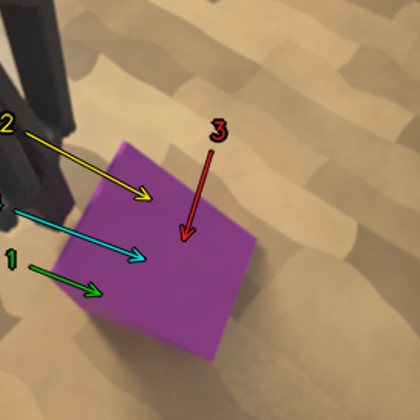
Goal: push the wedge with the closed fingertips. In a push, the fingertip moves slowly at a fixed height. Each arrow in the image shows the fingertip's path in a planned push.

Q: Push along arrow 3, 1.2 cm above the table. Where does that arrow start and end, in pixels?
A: From (211, 151) to (184, 239)

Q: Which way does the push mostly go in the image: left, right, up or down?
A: down

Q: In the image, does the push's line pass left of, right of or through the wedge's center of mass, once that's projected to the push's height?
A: Right of it

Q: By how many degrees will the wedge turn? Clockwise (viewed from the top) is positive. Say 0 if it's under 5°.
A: 8
